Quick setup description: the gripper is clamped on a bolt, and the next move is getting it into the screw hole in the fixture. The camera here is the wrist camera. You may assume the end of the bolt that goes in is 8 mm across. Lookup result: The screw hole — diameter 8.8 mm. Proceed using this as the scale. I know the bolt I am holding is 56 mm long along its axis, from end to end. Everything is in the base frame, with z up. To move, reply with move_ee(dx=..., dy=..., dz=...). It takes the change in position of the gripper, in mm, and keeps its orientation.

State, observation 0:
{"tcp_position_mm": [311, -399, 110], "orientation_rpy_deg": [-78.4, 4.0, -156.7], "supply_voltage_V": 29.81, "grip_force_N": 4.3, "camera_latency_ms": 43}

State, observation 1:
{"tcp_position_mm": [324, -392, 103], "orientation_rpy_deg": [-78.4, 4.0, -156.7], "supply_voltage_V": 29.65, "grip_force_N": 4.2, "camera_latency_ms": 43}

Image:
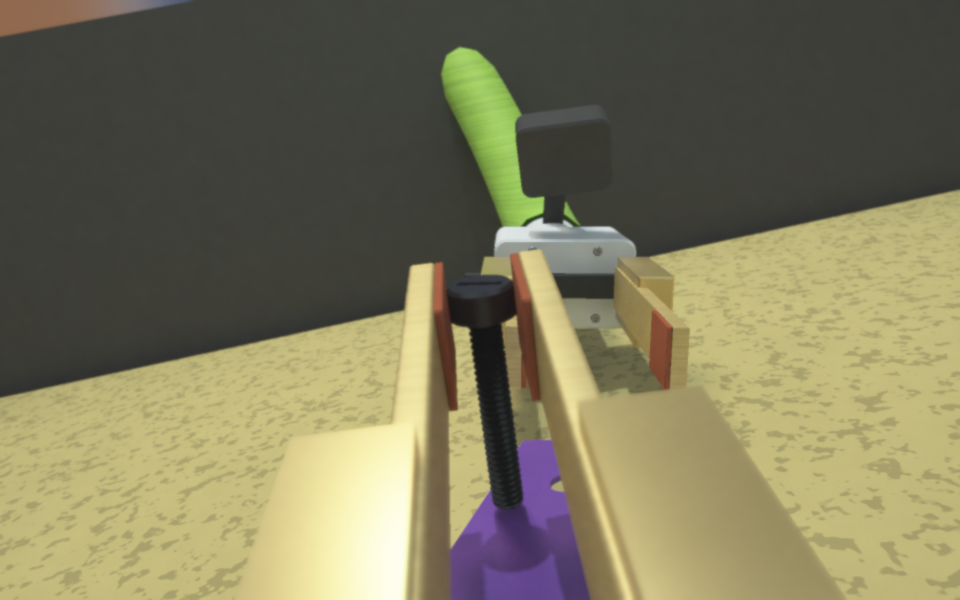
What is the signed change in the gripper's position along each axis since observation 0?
[13, 7, -7]
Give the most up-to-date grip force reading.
4.2 N
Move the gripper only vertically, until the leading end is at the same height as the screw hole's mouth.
move_ee(dx=0, dy=0, dz=-2)
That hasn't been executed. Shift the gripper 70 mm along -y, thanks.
move_ee(dx=0, dy=-70, dz=0)
